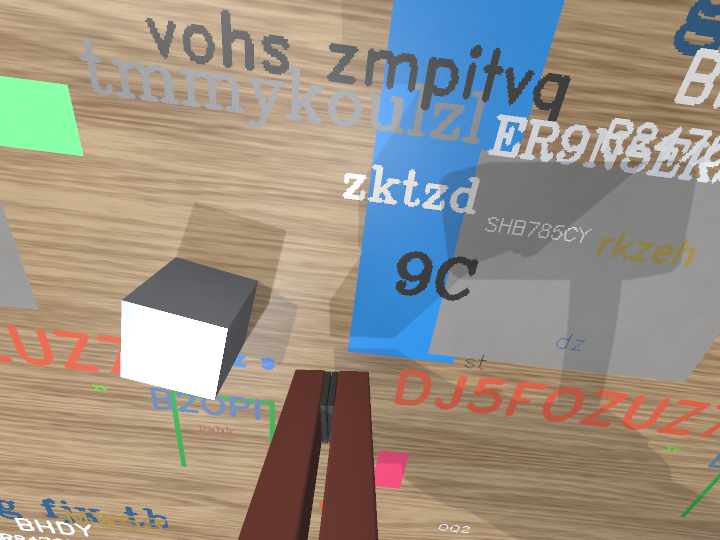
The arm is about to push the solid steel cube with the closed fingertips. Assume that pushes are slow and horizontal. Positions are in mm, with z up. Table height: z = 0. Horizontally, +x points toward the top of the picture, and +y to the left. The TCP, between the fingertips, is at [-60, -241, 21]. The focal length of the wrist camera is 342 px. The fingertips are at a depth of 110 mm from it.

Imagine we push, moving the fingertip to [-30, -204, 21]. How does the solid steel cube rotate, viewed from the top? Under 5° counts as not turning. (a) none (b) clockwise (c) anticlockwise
c

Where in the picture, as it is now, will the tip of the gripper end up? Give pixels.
[202, 307]

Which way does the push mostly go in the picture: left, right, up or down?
left

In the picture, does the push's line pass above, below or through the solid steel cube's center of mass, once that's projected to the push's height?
Above it

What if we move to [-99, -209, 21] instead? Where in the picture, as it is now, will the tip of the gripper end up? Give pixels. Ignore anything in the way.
[251, 464]

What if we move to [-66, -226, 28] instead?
[284, 418]
